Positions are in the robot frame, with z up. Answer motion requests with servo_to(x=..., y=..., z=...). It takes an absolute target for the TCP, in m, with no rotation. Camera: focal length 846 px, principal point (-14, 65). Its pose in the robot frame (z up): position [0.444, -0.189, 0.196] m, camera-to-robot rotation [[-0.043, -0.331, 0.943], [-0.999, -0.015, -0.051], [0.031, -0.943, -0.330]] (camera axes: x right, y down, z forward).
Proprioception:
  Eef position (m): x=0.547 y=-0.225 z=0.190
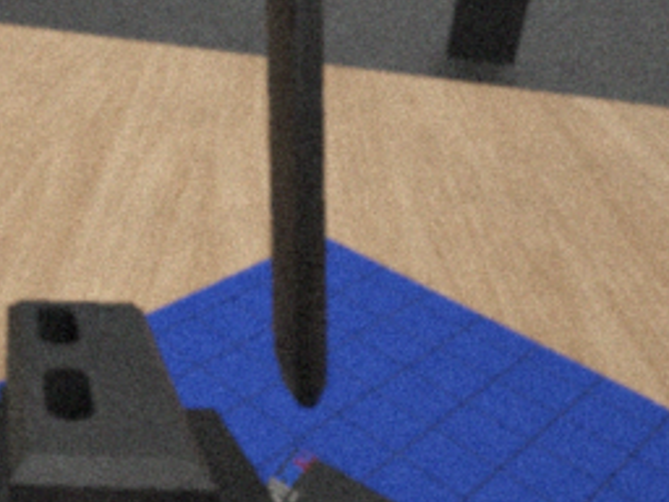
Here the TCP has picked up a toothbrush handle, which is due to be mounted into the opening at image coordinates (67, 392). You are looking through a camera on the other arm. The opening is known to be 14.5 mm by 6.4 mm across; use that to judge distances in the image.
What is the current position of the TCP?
x=0.547 y=-0.225 z=0.190
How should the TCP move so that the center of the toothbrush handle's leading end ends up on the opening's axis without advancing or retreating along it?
servo_to(x=0.551, y=-0.195, z=0.189)
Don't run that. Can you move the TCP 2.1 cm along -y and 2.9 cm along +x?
servo_to(x=0.576, y=-0.246, z=0.190)
